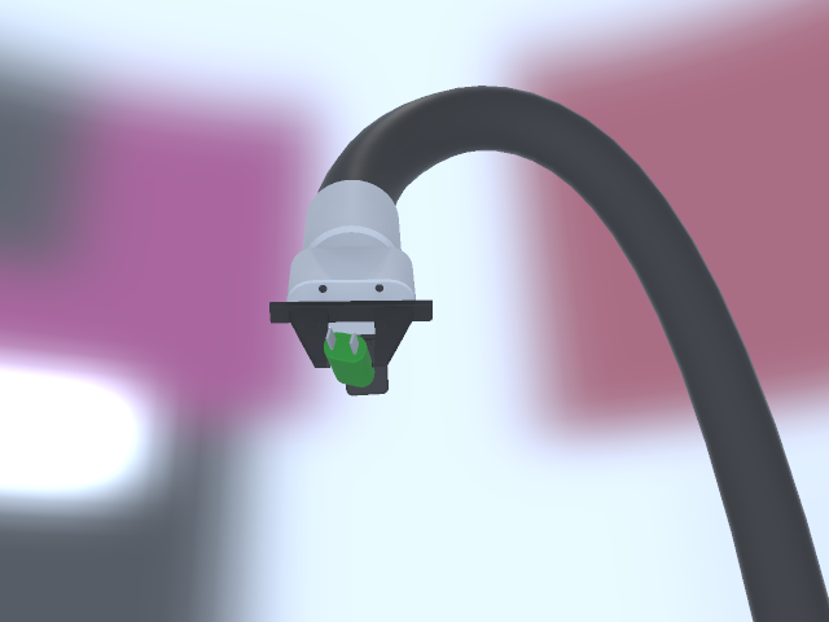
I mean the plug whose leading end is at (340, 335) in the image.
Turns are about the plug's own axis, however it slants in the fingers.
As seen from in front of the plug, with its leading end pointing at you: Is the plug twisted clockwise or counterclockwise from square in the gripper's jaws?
clockwise
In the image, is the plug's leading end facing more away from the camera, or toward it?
toward
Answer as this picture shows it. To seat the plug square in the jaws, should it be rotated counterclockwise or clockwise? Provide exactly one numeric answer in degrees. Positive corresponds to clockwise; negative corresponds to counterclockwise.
-14.8
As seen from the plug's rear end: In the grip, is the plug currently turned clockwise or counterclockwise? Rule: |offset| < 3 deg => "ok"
counterclockwise
